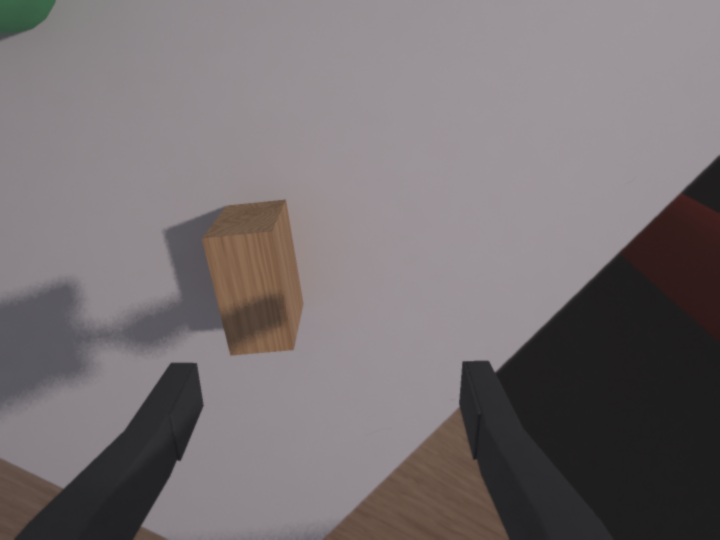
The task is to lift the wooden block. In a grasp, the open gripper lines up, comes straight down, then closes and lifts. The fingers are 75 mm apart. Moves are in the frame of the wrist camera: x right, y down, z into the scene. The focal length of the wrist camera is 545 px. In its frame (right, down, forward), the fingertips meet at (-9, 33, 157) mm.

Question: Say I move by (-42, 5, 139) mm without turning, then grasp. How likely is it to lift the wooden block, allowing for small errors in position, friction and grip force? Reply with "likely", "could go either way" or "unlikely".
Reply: could go either way

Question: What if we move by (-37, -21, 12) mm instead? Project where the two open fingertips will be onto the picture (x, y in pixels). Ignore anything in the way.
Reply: (92, 309) and (333, 307)

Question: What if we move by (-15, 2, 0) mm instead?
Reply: (150, 392) and (409, 391)

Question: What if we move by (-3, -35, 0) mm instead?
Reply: (188, 263) and (448, 261)

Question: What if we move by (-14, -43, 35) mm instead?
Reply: (190, 242) and (401, 240)

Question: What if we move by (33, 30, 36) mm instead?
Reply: (324, 446) and (535, 445)

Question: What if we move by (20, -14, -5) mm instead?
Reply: (267, 338) and (536, 336)

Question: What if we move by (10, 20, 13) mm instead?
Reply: (243, 440) and (483, 438)
